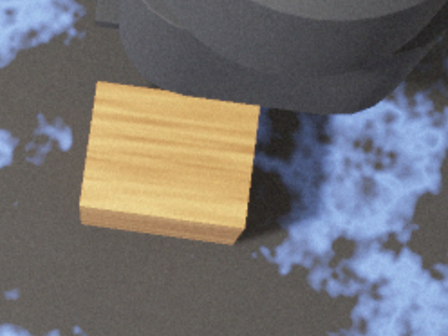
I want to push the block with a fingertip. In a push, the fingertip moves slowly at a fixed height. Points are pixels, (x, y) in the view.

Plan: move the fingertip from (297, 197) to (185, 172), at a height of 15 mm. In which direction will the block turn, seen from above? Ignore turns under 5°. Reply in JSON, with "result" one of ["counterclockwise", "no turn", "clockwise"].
{"result": "no turn"}
